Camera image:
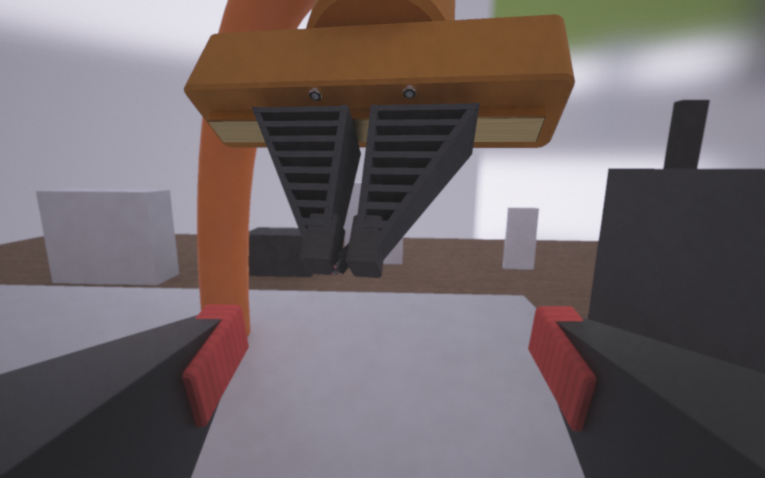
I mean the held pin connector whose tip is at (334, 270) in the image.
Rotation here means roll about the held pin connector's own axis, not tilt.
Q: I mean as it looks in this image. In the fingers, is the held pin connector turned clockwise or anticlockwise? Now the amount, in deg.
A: 18° clockwise
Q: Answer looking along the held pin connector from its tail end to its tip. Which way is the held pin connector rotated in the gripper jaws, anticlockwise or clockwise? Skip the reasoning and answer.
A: anticlockwise
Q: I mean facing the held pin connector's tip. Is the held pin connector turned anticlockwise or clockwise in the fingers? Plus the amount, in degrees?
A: 18° clockwise
